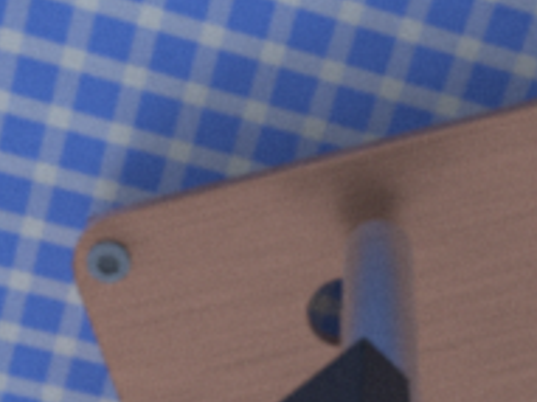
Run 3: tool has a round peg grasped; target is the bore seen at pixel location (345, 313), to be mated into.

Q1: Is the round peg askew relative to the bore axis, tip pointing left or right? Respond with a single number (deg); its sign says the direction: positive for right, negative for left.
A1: 5

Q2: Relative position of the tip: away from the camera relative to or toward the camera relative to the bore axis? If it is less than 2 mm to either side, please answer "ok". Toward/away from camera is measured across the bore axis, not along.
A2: Toward

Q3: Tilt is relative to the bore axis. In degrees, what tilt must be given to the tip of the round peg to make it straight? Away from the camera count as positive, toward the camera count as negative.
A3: +4°

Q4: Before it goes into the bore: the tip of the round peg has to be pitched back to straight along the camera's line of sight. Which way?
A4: Away from the lens

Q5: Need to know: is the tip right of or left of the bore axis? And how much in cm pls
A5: 0.57 cm right

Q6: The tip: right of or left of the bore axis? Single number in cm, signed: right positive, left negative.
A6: 0.57

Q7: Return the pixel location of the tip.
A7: (378, 251)

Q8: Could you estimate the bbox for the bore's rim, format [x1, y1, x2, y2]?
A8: [306, 277, 383, 347]

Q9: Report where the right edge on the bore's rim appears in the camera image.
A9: (383, 306)

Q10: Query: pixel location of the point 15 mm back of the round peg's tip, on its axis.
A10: (379, 308)

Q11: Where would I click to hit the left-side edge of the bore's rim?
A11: (307, 319)

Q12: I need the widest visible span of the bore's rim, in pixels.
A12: 77

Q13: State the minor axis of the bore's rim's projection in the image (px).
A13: 70

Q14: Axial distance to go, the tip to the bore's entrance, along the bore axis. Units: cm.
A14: 0.75 cm

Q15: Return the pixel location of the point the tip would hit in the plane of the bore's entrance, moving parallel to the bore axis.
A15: (373, 229)
